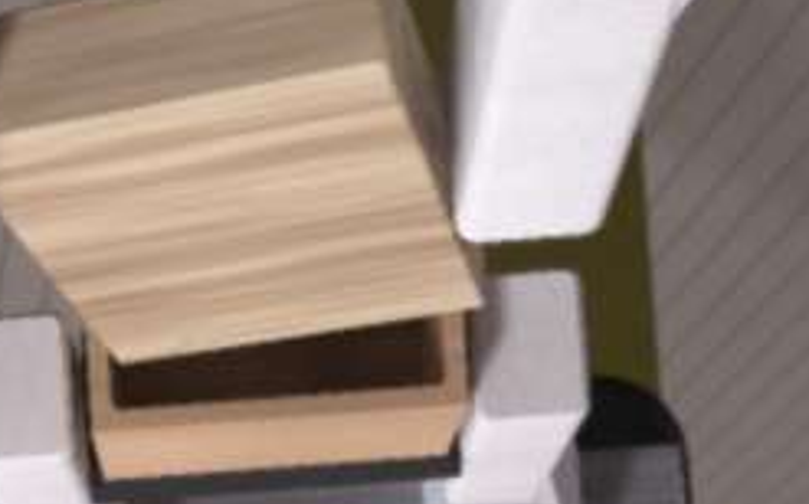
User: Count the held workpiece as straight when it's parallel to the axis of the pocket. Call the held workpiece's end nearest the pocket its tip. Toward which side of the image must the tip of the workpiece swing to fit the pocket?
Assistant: Left
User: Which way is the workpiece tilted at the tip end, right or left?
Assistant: Right
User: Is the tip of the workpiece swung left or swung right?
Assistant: It's swung right.
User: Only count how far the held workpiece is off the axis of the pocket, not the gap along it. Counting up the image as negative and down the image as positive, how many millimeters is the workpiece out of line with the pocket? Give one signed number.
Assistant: +1.6 mm
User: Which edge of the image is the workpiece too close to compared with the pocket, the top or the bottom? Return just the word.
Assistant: bottom
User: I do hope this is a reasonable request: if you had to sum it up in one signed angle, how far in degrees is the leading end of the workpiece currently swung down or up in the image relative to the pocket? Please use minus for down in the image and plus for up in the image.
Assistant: -9°
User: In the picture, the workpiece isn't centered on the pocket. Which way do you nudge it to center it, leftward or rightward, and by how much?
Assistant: Leftward, 1.0 mm
